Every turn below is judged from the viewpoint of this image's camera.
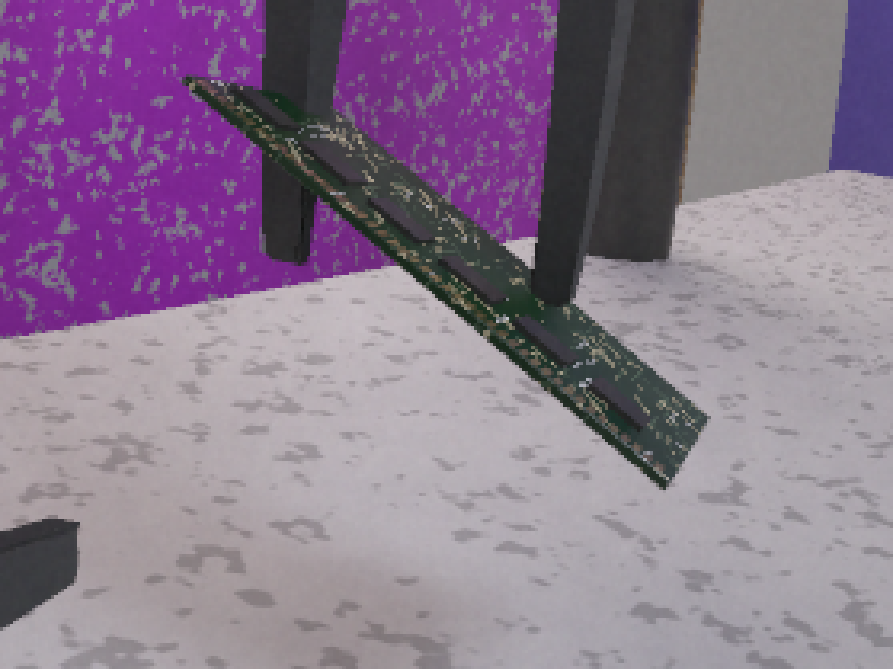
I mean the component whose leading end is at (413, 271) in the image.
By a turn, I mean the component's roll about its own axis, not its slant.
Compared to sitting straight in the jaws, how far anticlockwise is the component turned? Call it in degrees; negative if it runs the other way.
-30
